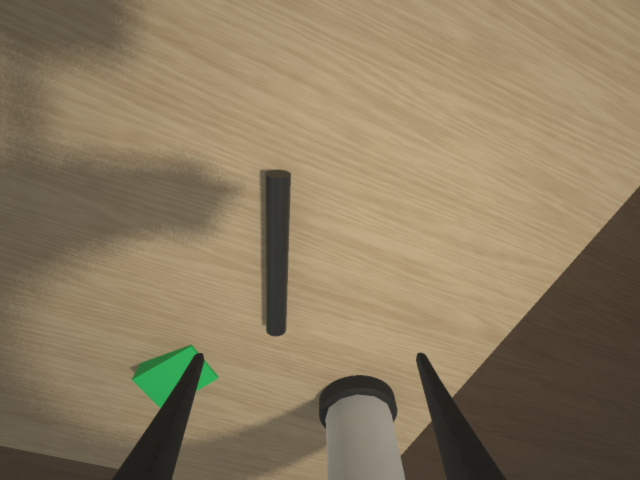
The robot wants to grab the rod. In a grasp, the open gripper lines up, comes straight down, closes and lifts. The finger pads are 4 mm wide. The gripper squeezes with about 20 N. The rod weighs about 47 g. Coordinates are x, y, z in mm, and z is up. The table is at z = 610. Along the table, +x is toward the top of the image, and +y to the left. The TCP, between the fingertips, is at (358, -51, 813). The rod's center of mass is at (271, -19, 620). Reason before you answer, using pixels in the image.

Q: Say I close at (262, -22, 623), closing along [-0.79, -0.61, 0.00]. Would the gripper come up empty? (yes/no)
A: Open fingertips: (256, 246) and (303, 294)
Their height above the table: 13 mm
Way in: clear.
The fingers overlap it by 7 mm from their tips.
They meet a corner or a slope.
That's too steep for friction to hold.
Answer: yes
